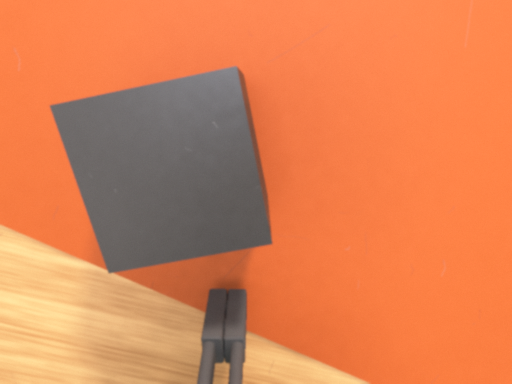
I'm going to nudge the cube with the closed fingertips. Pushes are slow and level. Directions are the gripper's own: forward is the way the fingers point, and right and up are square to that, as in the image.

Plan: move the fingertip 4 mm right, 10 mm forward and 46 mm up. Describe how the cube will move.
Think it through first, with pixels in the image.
The push goes from [228, 300] to [238, 169].
In the image, it goes mostly up.
The center of mass is at [185, 161]. Projected to the push's height, it's at [192, 153].
The push's line passes right of the center of mass.
Pushing up, right of the center of mass, turns it counterclockwise.
Answer: It slides, and turns counterclockwise by about 25° (seen from above).

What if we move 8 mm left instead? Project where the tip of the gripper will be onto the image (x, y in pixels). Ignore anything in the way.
[206, 300]

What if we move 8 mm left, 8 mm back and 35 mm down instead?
[209, 383]
